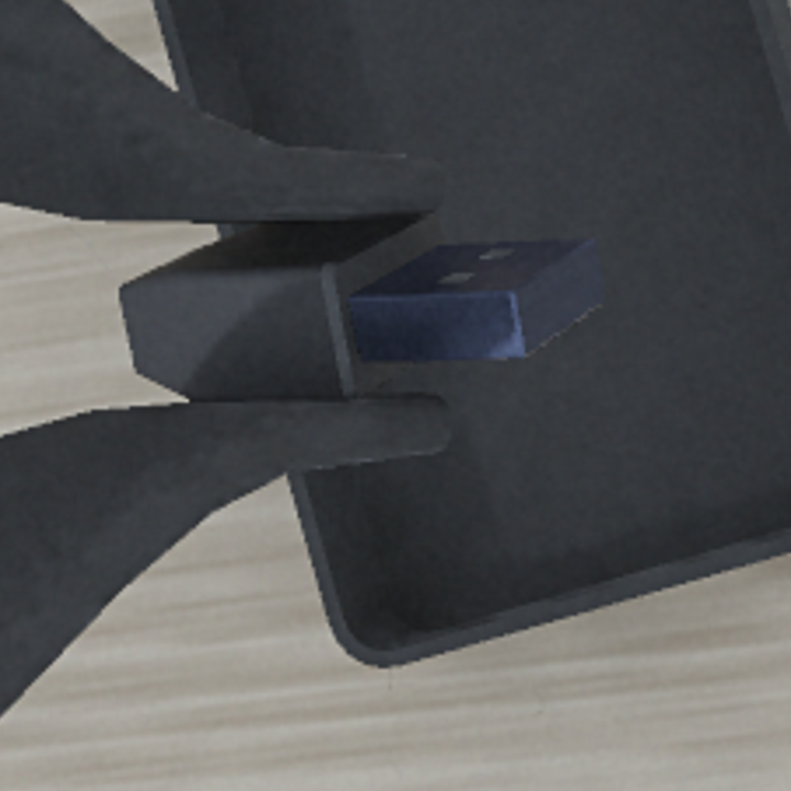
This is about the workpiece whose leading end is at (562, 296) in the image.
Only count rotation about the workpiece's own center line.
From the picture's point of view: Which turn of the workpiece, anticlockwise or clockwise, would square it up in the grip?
Clockwise
